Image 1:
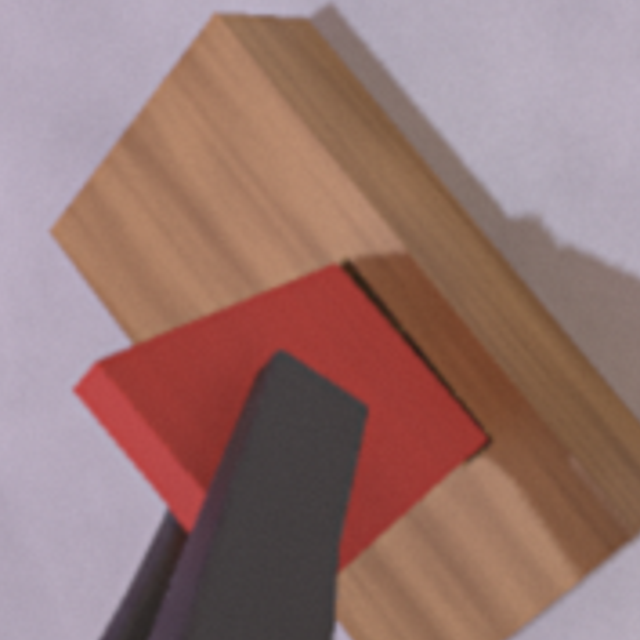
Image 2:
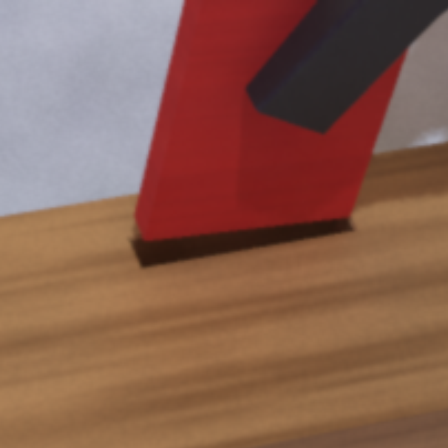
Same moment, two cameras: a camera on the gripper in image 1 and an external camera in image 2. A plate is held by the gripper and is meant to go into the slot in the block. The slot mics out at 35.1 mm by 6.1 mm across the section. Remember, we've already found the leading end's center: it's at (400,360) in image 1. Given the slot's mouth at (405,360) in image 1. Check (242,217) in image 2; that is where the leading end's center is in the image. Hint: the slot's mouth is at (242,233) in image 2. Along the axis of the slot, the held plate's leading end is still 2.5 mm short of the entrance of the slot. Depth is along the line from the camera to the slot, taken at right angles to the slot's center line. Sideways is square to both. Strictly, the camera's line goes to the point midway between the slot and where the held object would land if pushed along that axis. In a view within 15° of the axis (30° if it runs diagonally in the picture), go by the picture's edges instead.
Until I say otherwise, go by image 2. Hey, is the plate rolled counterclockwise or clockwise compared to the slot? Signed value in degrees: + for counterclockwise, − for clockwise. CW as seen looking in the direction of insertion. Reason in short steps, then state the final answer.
Across its leading end, its midline runs from (138,229) to (344,205)
Matched to the slot, that would run from (138,229) to (344,205)
So it's rolled about 0°
Answer: 0

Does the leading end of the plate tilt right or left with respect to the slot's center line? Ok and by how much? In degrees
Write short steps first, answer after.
Leading end at (242,217)
30 mm back along its center line: (285,69)
If it were straight, that would be at (271,71)
The difference has a component of 13.8 px right
At about 6.96 px/mm, that's 13.8 / 6.96 = 2.0 mm
Its rear end leans asin(2.0 / 30) = 4° that way, so its leading end points left
Answer: Left, 4 degrees

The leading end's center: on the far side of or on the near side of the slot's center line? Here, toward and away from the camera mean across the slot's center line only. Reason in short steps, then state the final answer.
Image 2: leading end at (242,217), slot at (242,233)
Image 1: leading end at (400,360), slot at (405,360)
Let g be the gap along the axis, d the offset away from image 2's camera, and s the offset to the right in image 2
s ≈ -0.5 mm
In image 2 it looks 2.5 mm out along the axis: 0.7 g + 0.71 d = 2.5
In image 1 it looks 0.6 mm out along the axis: 0.57 g - 0.8 d + 0.15 s = 0.6
Solving: g = 2.6 mm, d = 1.0 mm
Answer: Far side

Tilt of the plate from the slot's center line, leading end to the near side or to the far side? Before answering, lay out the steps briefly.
Leading end at (242,217)
30 mm back along its center line: (285,69)
If it were straight, that would be at (271,71)
The difference has a component of 5.3 px to the far side
At about 4.66 px/mm, that's 5.3 / 4.66 = 1.1 mm
Its rear end leans asin(1.1 / 30) = 2° that way, so its leading end points to the near side
Answer: Near side

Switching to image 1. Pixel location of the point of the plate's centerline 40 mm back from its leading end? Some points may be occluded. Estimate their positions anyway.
(230,467)

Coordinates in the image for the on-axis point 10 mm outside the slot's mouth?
(367,378)

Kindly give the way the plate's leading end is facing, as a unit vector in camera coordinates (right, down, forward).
[0.33, -0.19, 0.93]

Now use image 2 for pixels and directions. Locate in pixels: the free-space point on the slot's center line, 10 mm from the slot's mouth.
(251,187)

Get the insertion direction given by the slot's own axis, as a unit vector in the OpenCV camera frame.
[-0.05, 0.59, 0.81]

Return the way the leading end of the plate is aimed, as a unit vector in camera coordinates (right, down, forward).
[-0.12, 0.60, 0.79]

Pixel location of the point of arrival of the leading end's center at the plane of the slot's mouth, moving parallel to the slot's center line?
(240,228)

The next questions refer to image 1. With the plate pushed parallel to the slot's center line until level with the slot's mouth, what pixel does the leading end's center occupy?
(409,356)
